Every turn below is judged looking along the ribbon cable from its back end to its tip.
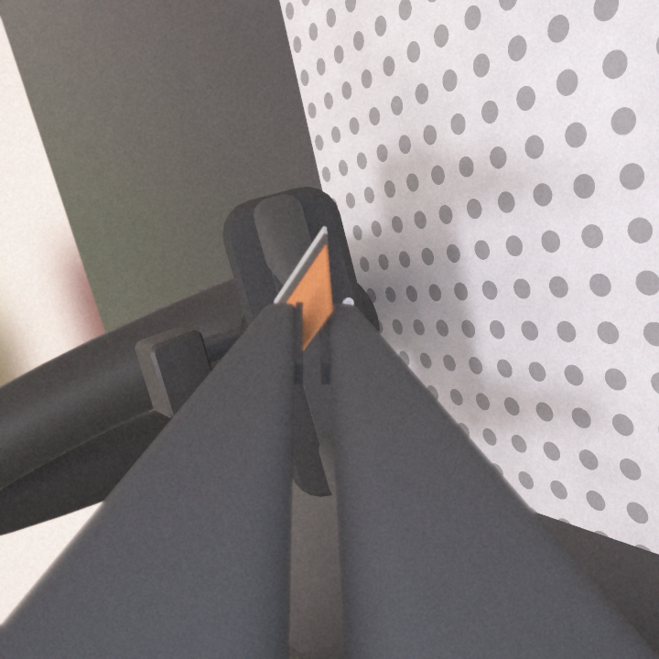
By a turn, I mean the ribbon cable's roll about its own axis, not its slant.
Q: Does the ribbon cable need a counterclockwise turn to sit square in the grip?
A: yes

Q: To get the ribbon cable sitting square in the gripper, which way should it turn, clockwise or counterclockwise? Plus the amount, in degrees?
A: counterclockwise, 30.8°
